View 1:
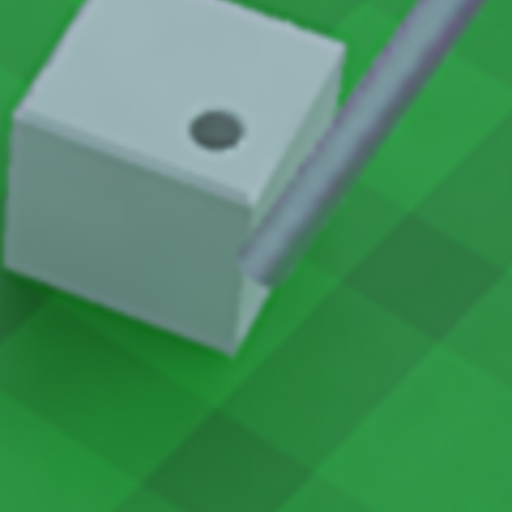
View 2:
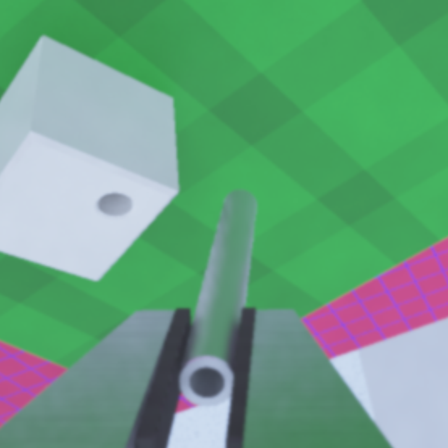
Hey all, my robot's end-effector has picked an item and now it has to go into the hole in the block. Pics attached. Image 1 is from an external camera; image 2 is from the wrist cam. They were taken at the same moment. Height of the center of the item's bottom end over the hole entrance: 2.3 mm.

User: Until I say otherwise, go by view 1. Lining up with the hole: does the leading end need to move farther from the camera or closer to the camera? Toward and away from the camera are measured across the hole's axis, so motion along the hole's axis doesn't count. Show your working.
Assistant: View 1: leading end at [259, 269], hole at [215, 128]
View 2: leading end at [240, 205], hole at [115, 206]
Let g be the gap along the axis, d the offset away from view 1's camera, and s the offset to the right in view 1
s ≈ 9.2 mm
In view 1 it looks -20.2 mm out along the axis: 0.66 g + 0.75 d - 0.01 s = -20.2
In view 2 it looks 30.1 mm across the axis (right is positive): -0.98 d + 0.19 s = 30.1
Solving: g = 2.4 mm, d = -28.9 mm
So: farther
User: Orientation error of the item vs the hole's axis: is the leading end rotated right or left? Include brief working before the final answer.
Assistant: Leading end at [259, 269]
50 mm back along its center line: [437, 23]
If it were straight, that would be at [288, 44]
The difference has a component of 147.3 px right
At about 6.96 px/mm, that's 147.3 / 6.96 = 21.2 mm
Its rear end leans asin(21.2 / 50) = 25° that way, so its leading end points left
So: left
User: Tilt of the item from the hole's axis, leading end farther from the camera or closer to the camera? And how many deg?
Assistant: closer, 18°
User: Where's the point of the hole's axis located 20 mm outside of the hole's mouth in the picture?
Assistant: [225, 41]
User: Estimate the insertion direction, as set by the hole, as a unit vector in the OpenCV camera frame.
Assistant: [-0.08, 0.70, 0.71]
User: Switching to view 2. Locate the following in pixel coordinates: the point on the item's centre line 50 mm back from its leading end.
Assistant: [225, 285]
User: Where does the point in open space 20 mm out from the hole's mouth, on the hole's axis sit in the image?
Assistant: [114, 270]
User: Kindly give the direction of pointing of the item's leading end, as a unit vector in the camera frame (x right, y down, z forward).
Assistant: [-0.03, -0.31, 0.95]
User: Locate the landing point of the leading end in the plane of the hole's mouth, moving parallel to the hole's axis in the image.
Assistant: [239, 198]
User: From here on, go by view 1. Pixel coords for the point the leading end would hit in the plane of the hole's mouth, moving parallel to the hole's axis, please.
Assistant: [258, 278]
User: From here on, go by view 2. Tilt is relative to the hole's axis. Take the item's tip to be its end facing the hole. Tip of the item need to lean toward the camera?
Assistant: Yes
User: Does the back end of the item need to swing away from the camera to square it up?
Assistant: Yes
